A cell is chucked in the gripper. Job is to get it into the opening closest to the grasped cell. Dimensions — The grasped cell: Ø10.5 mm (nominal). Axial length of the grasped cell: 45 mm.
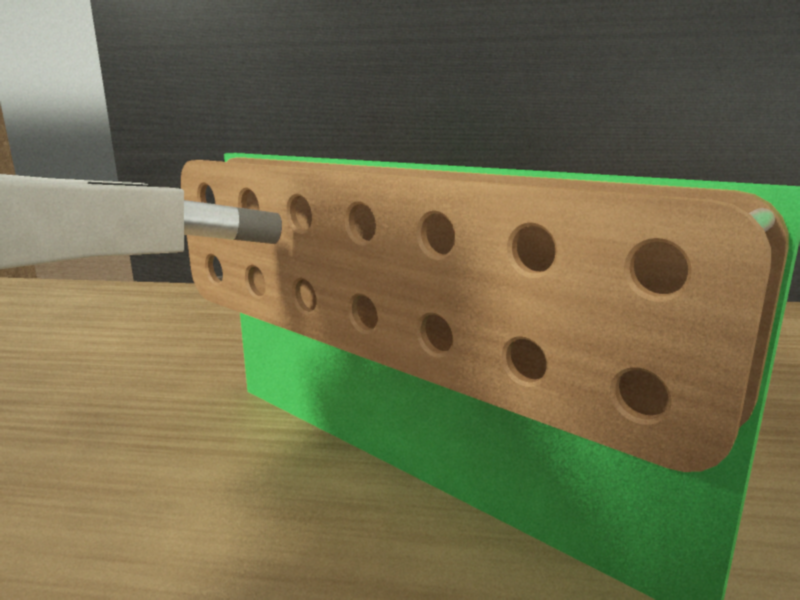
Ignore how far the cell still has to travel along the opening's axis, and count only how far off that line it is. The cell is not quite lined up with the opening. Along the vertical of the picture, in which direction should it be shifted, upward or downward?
Upward
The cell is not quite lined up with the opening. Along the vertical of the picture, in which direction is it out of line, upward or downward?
Downward
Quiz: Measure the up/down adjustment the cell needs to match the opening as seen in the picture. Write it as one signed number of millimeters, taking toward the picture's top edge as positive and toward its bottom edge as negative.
+4 mm
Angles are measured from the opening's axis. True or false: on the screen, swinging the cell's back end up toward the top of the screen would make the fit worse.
True
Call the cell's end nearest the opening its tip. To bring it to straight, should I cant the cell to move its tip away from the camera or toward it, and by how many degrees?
Tip away from the camera, 15°
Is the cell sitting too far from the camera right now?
Yes
